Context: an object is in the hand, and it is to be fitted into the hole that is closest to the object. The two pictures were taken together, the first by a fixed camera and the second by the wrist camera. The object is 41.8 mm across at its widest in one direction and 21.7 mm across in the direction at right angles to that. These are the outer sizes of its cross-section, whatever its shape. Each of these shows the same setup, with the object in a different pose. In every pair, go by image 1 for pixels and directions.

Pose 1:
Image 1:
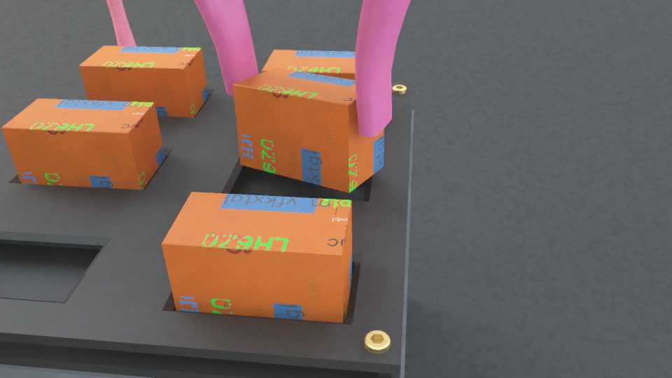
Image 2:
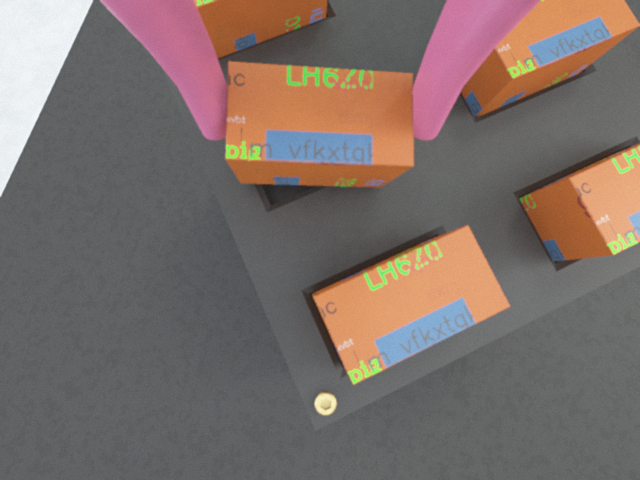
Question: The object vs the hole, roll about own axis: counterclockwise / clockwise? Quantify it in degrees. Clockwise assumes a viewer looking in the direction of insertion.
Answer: Clockwise, 25°
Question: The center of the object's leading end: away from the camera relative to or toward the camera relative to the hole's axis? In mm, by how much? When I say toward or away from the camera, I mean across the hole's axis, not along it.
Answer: Away, 1 mm
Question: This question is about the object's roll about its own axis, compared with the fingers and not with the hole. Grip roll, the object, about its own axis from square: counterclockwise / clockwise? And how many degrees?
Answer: Clockwise, 1°
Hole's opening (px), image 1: (301, 175)
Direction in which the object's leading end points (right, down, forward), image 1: [0.02, 0.89, 0.45]

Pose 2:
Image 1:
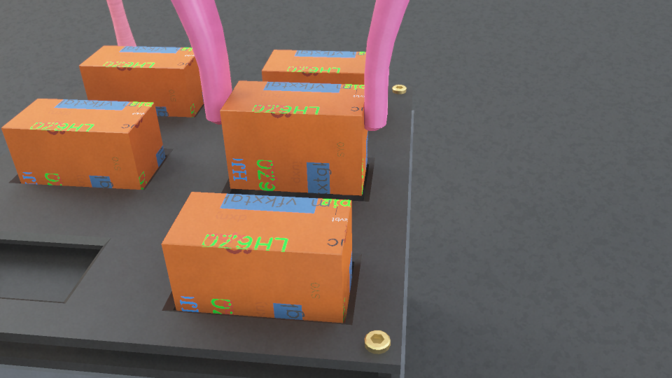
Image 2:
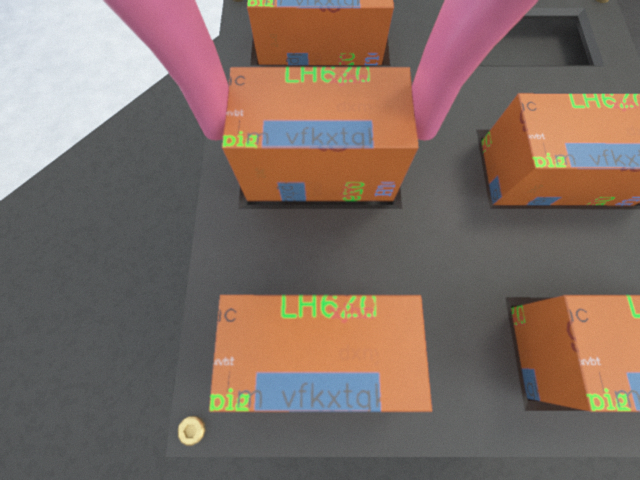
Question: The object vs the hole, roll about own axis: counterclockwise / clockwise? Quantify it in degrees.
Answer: 0°
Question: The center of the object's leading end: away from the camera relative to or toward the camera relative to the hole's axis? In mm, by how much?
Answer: 0 mm
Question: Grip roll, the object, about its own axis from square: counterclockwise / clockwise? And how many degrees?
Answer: 0°
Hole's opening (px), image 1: (301, 175)
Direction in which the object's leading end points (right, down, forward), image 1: [0.02, 0.84, 0.55]
